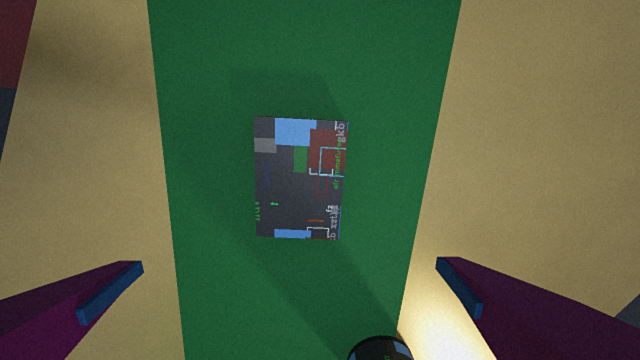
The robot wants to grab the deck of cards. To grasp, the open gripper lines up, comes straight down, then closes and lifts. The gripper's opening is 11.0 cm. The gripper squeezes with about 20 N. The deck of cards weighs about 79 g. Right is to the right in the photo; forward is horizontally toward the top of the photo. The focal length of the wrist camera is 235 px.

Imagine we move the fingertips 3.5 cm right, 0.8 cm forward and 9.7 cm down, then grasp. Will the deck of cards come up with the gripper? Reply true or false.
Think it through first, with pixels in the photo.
Open fingertips: [276, 177] and [420, 176]
Their height above the table: 0.6 cm
Way in: a finger hits the deck of cards at [273, 185].
Answer: false

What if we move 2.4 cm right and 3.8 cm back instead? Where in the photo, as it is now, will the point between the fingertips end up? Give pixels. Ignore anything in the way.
[351, 342]

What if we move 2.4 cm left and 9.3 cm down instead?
[271, 189]

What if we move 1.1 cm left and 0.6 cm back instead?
[261, 277]

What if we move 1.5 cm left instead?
[251, 264]

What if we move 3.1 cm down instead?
[297, 227]

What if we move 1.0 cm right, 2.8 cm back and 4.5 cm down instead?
[317, 258]

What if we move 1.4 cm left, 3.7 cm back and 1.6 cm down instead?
[268, 310]
